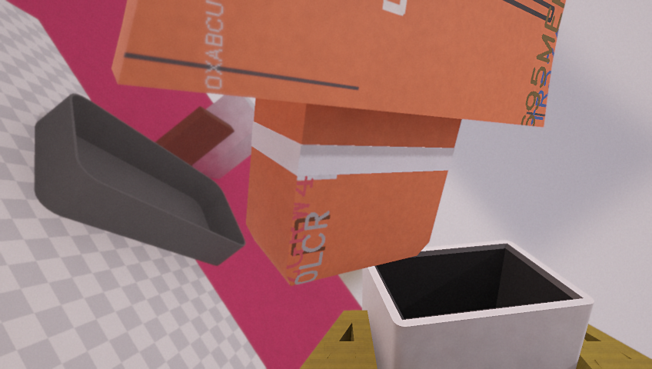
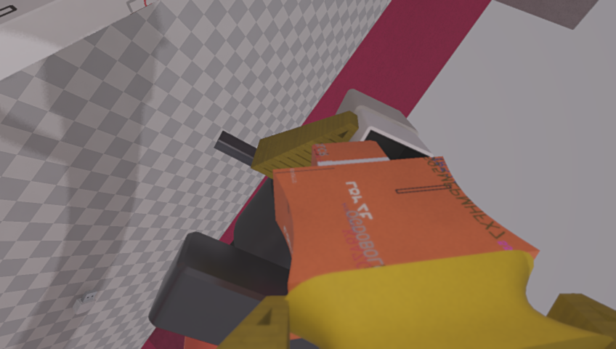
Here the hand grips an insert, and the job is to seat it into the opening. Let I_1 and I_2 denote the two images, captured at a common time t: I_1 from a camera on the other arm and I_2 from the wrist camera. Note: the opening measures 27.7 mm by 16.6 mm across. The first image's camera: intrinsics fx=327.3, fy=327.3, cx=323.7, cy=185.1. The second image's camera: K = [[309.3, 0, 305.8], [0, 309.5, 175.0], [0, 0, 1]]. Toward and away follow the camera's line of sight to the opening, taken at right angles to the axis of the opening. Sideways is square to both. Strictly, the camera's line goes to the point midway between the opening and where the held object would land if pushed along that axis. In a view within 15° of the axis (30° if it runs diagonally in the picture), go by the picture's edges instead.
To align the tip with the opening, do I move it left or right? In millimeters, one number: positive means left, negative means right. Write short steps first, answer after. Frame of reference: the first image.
Tip at x=337, y=248, opening at x=463, y=274
Gap along the axis ≈ 9.1 mm
Pushed straight in, it lands at x=338, y=298
Its miss has a component of 123.7 px left
Scale that way ≈ 6.2 px/mm
Offset = 123.7 / 6.2 = 20.0 mm
So: -20.0
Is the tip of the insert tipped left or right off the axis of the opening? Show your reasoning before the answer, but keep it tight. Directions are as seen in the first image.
Tip at x=337, y=248
30 mm back along its center line: x=375, y=31
If it were straight, that would be at x=334, y=28
The difference has a component of 38.6 px right
At about 8.12 px/mm, that's 38.6 / 8.12 = 4.8 mm
Its back end leans asin(4.8 / 30) = 9° that way, so its tip points left
So: Left
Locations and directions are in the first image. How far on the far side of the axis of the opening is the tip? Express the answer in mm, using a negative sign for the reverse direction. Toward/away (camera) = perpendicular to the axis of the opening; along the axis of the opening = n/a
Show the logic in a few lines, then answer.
The first image: tip at x=337, y=248, opening at x=463, y=274
The second image: tip at x=341, y=155, opening at x=389, y=161
Let g be the gap along the axis, d the offset away from the first image's camera, and s the offset to the right in the first image
s ≈ -19.9 mm
In the first image it looks 0.1 mm out along the axis: 0.85 g + 0.51 d + 0.09 s = 0.1
In the second image it looks -14.9 mm across the axis (right is positive): 0.98 d + 0.19 s = -14.9
Solving: g = 9.0 mm, d = -11.3 mm
So: -11.3
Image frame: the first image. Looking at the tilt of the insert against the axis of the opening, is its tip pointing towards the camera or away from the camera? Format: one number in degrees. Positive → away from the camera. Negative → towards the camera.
-3
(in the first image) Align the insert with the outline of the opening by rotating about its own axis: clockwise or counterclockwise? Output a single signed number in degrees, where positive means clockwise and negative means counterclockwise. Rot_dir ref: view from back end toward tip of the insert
25
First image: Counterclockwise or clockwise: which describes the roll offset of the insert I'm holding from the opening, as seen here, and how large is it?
Counterclockwise, 25°.
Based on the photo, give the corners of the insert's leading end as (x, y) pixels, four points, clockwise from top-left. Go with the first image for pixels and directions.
x=254, y=240, x=368, y=223, x=416, y=255, x=290, y=286
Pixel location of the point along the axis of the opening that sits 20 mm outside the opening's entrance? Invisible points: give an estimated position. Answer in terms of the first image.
x=477, y=164
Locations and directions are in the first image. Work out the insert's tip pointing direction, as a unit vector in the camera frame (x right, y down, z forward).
[-0.14, 0.94, 0.30]
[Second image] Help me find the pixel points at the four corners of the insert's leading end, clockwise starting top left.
x=313, y=144, x=370, y=140, x=366, y=166, x=313, y=170
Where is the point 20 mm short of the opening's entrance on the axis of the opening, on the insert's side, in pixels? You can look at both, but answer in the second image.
x=402, y=185
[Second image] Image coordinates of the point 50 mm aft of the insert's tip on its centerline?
x=391, y=255
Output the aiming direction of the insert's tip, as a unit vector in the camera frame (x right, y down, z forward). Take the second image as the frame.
[-0.16, -0.56, 0.82]
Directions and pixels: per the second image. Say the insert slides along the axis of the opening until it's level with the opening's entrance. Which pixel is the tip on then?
x=338, y=146
